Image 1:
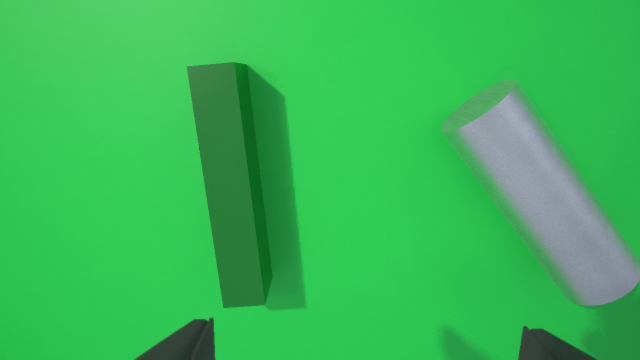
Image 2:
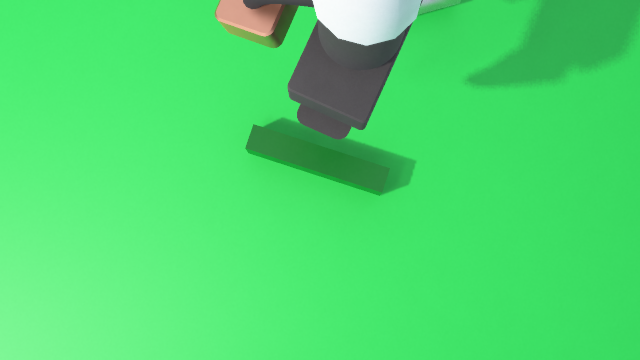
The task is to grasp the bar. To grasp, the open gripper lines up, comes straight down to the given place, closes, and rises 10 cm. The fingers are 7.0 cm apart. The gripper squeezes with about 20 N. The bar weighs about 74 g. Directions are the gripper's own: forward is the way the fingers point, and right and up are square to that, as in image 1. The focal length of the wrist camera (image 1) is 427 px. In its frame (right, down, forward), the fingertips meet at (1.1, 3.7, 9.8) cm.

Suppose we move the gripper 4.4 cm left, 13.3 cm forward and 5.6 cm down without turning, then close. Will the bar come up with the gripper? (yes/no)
yes

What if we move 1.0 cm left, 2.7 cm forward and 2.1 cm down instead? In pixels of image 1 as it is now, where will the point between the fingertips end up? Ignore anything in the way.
(320, 350)

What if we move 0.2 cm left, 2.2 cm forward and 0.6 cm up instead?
(352, 275)
